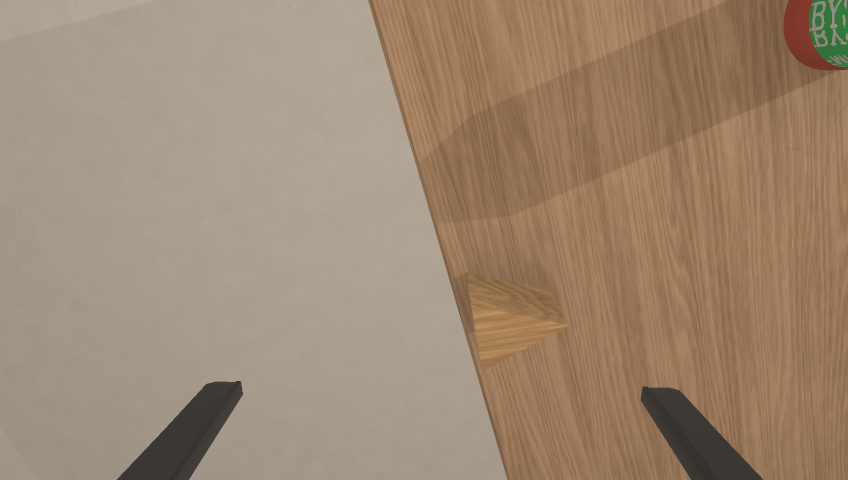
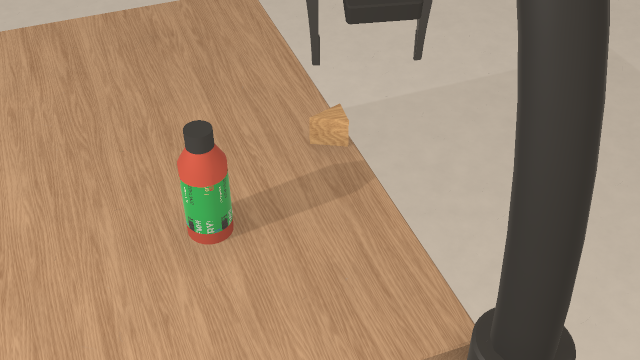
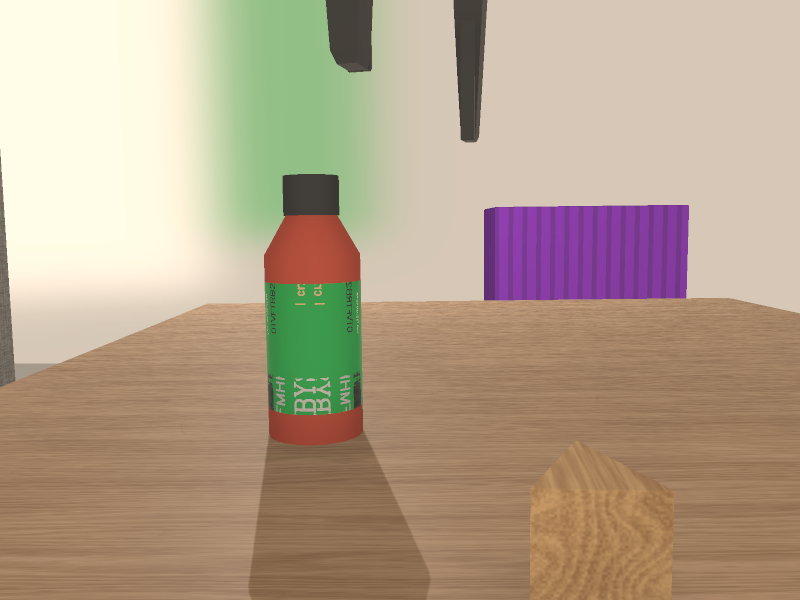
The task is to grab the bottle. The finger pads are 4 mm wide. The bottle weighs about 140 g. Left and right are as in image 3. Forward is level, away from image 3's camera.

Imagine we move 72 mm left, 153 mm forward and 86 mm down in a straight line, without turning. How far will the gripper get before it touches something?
About 143 mm
